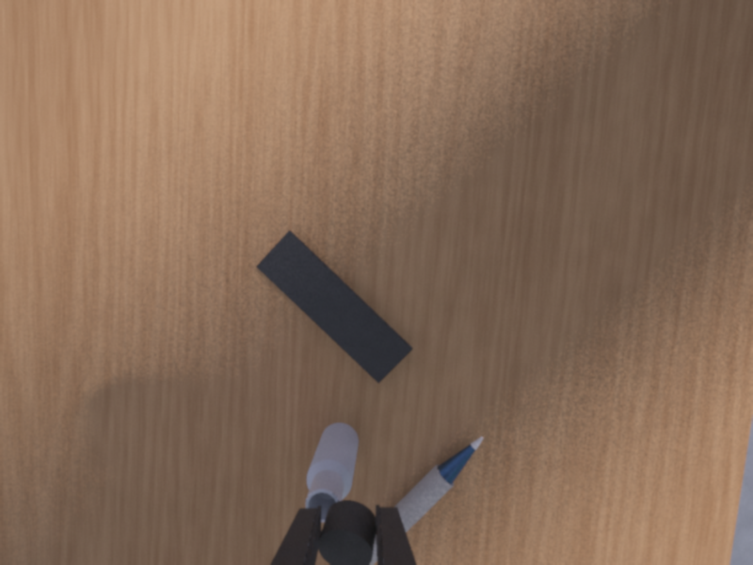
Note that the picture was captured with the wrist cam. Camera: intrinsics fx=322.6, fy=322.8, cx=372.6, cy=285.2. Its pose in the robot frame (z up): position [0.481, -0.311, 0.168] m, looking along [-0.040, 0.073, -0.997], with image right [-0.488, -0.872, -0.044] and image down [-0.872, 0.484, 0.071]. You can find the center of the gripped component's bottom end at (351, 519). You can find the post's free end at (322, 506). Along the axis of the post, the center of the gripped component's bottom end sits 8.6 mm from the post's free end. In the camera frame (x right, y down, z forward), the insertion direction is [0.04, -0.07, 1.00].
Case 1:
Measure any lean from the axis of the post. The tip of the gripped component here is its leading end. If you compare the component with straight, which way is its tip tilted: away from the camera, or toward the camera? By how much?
Toward the camera, 14 degrees

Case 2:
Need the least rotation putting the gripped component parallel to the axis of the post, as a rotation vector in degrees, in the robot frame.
[12, 8, 0]

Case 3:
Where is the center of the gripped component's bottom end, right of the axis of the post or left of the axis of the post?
right

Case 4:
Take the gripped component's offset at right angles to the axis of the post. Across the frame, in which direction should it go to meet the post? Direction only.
left

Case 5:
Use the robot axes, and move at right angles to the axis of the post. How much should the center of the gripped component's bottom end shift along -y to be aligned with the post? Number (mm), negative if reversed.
-12

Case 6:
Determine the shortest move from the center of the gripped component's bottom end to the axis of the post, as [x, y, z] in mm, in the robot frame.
[4.3, 12.2, 0.0]

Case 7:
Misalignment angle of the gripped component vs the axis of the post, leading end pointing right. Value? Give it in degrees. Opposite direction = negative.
4

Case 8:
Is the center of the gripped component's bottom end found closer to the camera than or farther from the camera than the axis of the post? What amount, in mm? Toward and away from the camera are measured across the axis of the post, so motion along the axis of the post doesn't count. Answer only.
5 mm closer

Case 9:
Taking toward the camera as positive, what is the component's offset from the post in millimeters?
5 mm
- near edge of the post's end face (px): (325, 489)
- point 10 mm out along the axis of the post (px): (316, 526)
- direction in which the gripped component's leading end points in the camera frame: [0.15, -0.28, 0.95]
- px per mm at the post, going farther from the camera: 2.4
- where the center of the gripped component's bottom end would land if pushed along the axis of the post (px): (354, 502)
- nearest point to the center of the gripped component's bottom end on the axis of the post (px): (317, 523)
